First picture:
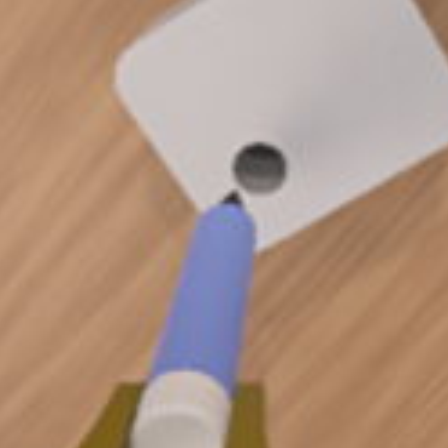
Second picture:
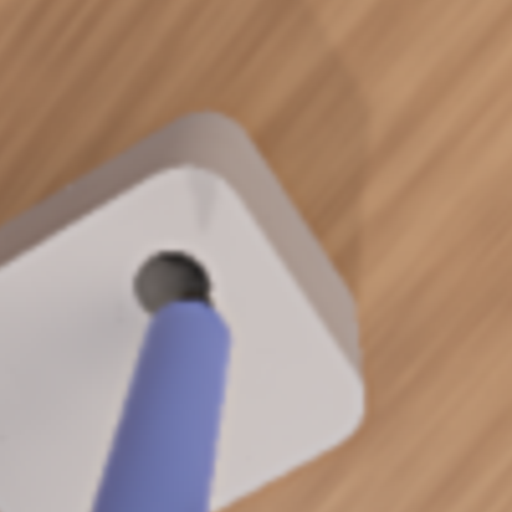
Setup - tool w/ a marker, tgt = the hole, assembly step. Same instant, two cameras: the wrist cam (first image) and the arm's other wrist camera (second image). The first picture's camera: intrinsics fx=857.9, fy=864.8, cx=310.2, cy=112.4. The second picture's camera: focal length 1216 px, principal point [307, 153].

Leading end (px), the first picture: [235, 191]
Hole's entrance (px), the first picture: [259, 169]
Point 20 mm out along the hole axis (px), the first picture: [255, 196]
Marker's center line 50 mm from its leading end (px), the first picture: [216, 277]
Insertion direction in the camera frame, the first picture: [0.00, -0.29, 0.96]
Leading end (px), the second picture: [201, 282]
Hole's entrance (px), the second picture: [172, 286]
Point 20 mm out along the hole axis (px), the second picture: [161, 328]
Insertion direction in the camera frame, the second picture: [0.00, -0.28, 0.96]
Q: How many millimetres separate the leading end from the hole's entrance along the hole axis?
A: Can't tell exactly at this size: roughly 0 to 24 mm. A closer look would settle it.
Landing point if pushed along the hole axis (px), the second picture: [204, 269]
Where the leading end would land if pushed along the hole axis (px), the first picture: [237, 181]
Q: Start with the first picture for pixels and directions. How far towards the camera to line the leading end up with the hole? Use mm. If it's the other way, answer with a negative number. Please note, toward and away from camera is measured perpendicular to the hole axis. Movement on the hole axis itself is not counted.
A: 5.0
